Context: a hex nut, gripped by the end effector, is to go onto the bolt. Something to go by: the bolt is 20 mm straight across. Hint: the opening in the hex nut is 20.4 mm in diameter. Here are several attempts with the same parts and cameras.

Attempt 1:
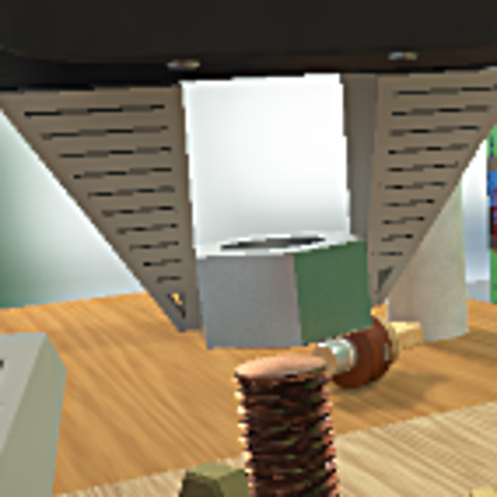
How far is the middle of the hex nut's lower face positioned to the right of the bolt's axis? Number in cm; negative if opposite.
0.1
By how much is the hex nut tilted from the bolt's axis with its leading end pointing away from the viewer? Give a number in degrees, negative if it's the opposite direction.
0
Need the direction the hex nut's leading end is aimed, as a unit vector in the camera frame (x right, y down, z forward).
[0.07, 0.95, 0.30]

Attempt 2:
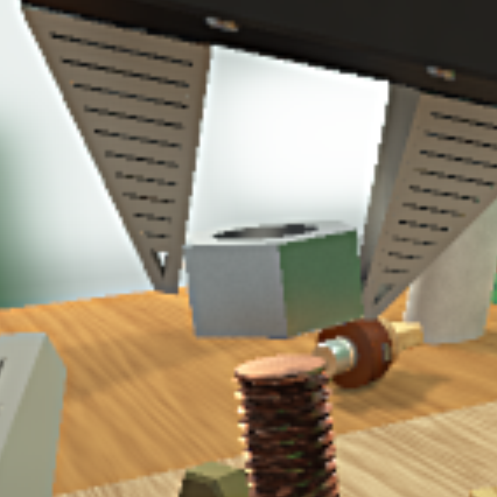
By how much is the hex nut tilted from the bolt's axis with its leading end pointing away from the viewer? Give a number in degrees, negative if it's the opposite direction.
2
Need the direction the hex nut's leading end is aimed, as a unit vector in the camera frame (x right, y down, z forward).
[0.06, 0.94, 0.33]
